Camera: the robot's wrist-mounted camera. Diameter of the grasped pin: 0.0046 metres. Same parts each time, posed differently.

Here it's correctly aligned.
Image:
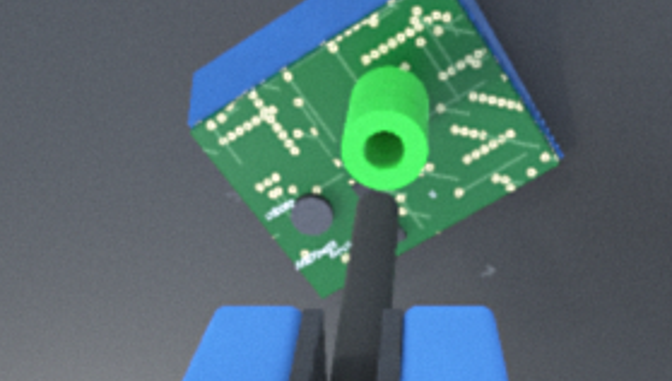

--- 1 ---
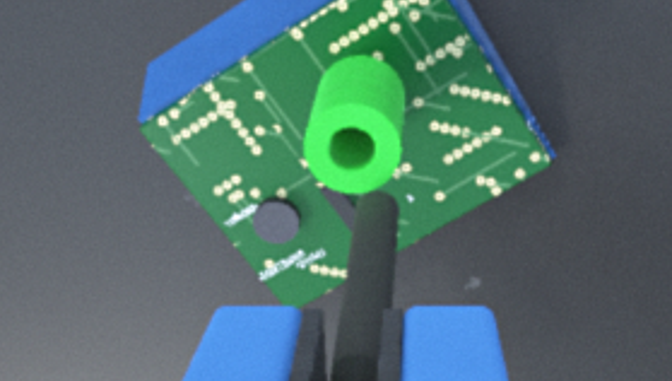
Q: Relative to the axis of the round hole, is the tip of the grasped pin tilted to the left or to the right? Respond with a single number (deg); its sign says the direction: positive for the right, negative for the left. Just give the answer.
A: 0

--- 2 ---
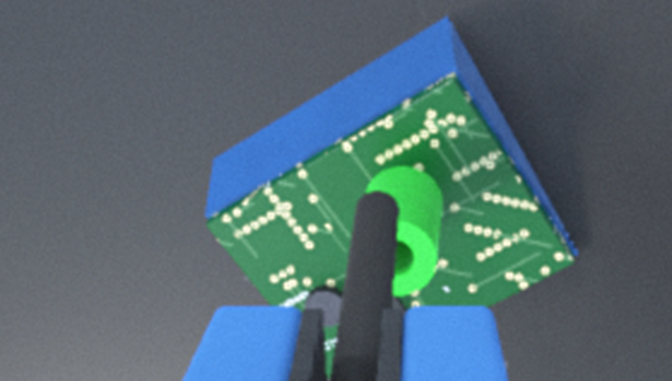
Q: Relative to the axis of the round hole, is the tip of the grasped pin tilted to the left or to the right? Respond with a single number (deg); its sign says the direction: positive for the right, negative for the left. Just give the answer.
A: -3

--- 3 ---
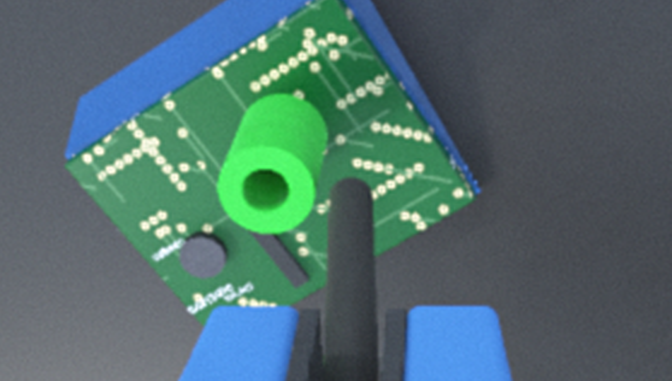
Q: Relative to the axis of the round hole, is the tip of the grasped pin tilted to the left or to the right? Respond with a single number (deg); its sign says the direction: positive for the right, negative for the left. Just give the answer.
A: -5

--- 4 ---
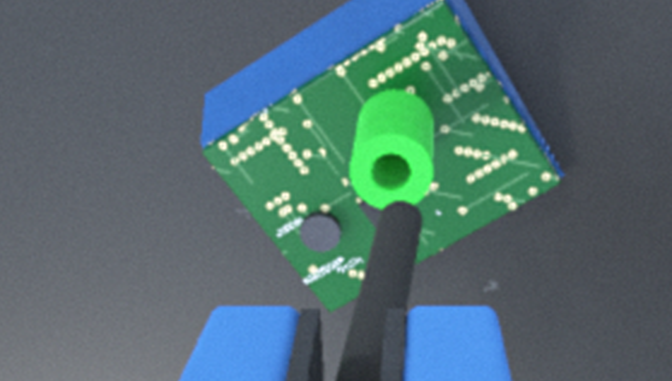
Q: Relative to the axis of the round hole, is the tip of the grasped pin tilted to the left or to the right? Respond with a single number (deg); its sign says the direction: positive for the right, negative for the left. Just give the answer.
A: 4
